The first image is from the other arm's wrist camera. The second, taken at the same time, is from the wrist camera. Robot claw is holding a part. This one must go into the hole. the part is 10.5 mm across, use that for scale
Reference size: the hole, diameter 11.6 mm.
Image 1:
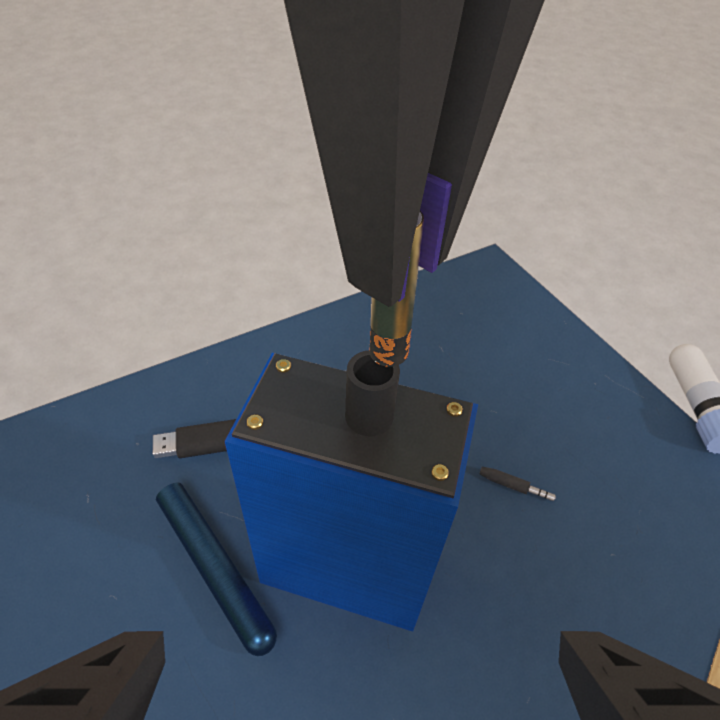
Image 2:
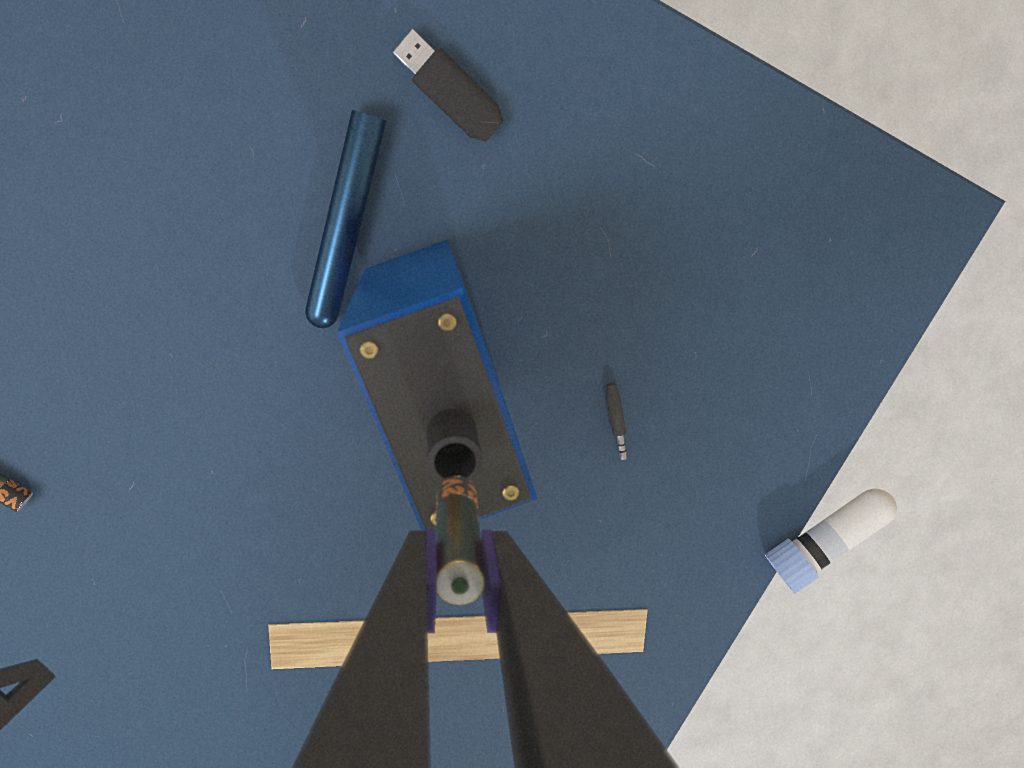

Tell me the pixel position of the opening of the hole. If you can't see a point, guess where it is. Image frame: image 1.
x=373, y=369
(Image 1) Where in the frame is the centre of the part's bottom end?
x=388, y=352
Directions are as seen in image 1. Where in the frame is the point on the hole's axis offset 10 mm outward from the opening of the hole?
x=375, y=346
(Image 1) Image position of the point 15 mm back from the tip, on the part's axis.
x=391, y=313
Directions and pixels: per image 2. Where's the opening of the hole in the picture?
x=455, y=462
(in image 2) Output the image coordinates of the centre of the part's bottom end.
x=456, y=493
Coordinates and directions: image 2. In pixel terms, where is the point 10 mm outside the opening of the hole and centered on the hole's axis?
x=456, y=477
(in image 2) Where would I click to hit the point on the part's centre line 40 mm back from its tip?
x=459, y=574
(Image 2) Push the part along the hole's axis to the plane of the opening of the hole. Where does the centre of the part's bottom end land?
x=454, y=477
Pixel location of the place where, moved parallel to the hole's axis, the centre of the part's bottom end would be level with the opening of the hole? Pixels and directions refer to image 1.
x=386, y=377
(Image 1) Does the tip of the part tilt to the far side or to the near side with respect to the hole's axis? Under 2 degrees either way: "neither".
neither
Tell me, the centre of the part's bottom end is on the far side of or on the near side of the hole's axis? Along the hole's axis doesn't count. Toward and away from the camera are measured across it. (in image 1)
near side
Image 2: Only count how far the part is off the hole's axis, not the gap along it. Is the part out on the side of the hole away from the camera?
Yes
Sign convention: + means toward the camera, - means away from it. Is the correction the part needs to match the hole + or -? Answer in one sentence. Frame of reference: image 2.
The correction is +.
